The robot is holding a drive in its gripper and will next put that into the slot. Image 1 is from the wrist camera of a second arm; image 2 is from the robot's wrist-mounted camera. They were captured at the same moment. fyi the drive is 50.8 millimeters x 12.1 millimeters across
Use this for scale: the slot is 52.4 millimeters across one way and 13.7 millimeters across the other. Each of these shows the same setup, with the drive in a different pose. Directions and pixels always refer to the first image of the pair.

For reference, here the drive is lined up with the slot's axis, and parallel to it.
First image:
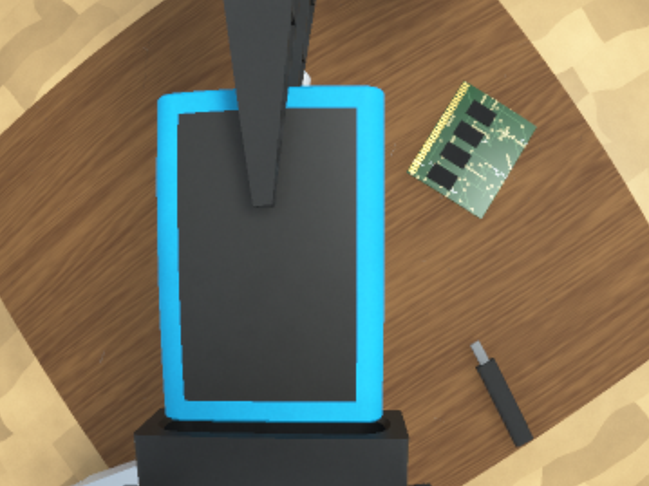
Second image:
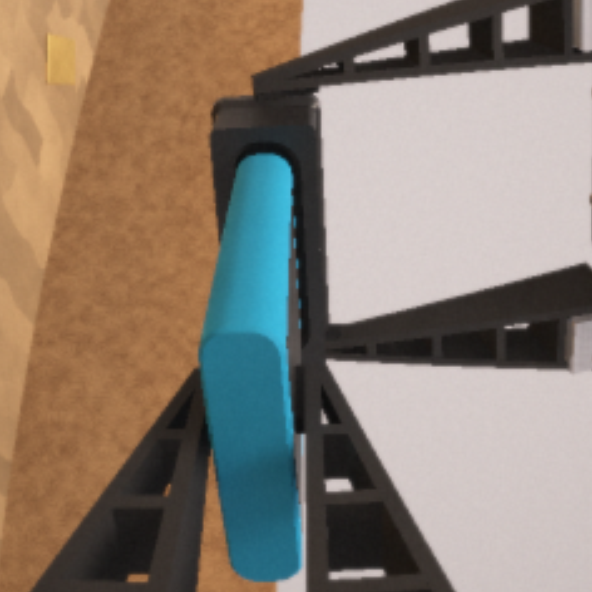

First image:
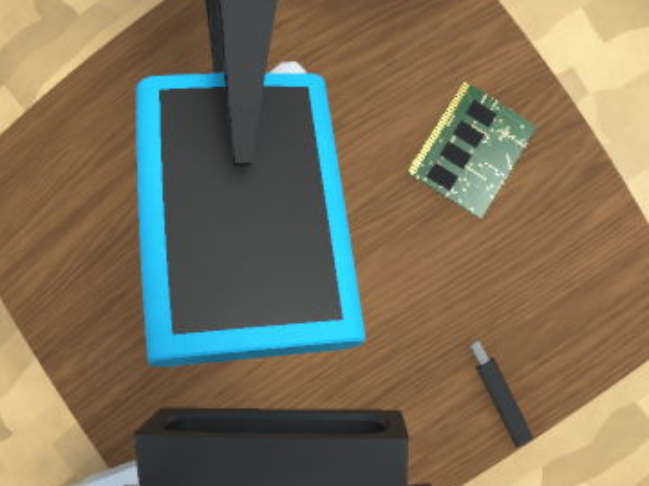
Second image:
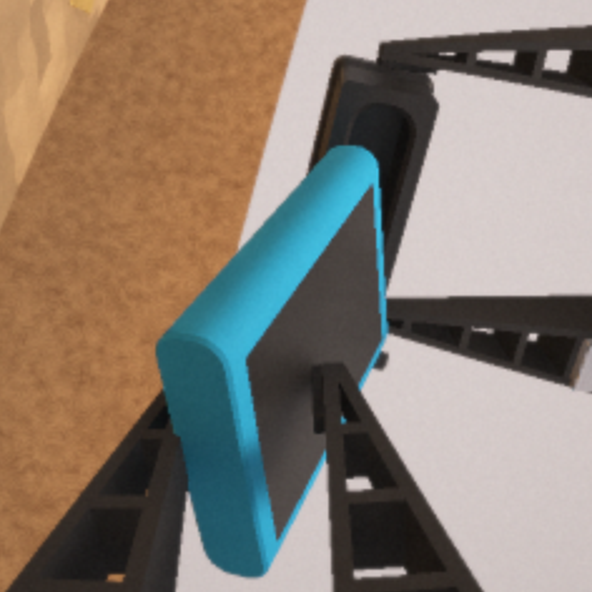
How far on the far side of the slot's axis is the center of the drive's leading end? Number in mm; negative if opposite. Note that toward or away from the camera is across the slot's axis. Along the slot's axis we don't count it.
1
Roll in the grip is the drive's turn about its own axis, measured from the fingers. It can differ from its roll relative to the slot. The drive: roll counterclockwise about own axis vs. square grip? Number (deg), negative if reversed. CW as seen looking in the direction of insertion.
3
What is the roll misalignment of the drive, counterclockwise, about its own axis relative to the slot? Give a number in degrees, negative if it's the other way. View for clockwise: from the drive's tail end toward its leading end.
17
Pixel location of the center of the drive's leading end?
[258, 354]
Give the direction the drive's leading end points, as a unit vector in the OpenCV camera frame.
[0.14, 0.98, -0.14]
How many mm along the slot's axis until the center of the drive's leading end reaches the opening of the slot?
16 mm

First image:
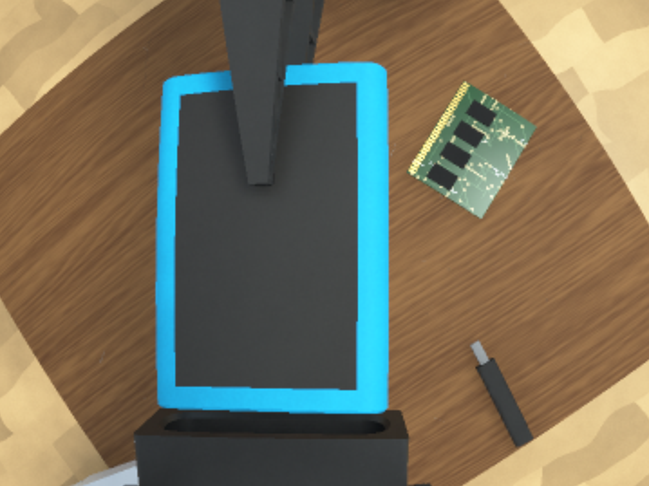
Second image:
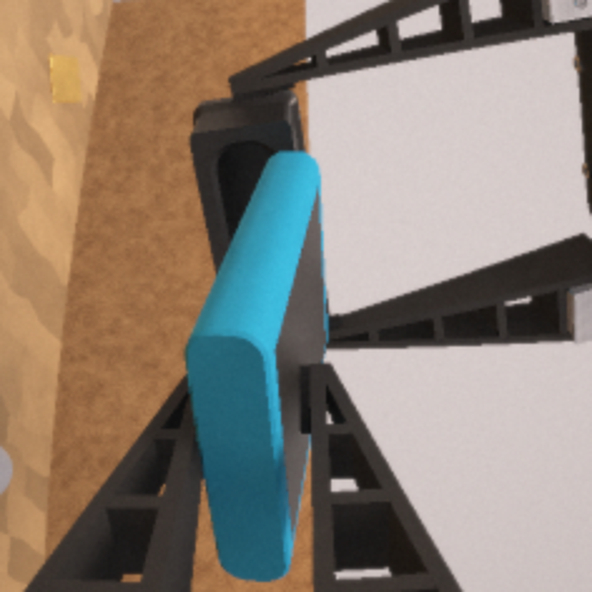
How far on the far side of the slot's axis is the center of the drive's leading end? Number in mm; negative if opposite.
-9
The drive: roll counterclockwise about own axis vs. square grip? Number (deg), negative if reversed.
0
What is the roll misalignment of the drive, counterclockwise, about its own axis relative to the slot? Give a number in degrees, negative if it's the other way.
-5
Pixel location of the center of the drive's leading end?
[269, 407]
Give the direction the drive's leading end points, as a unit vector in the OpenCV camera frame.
[0.00, 1.00, 0.09]
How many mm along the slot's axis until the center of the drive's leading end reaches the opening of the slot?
6 mm

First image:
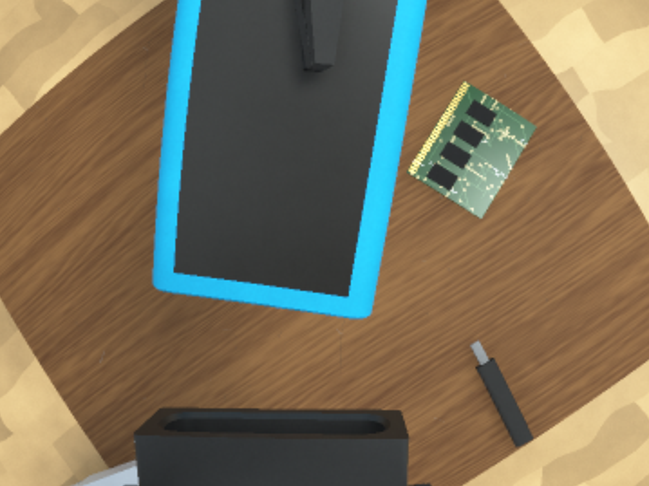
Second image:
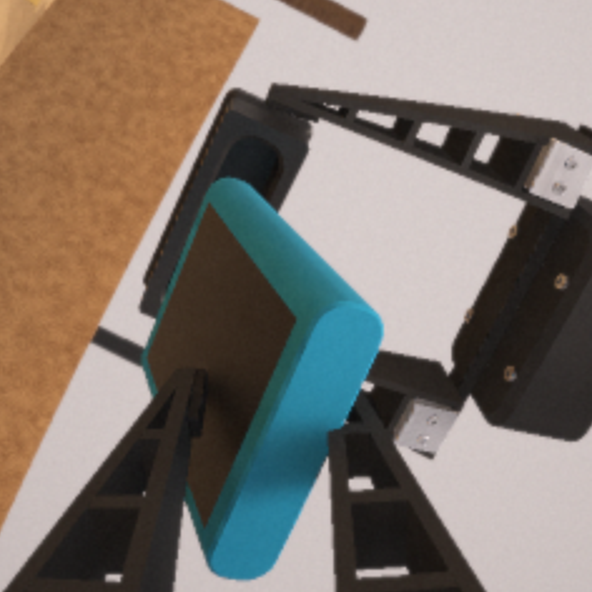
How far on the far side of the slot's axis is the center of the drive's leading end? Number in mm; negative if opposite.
3
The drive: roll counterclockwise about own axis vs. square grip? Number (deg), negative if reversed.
-27
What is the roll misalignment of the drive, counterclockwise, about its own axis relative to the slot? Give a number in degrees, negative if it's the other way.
1
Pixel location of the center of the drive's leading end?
[261, 296]
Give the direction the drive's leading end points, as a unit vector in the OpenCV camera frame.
[-0.15, 0.89, 0.43]
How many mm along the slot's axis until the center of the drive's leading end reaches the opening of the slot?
29 mm
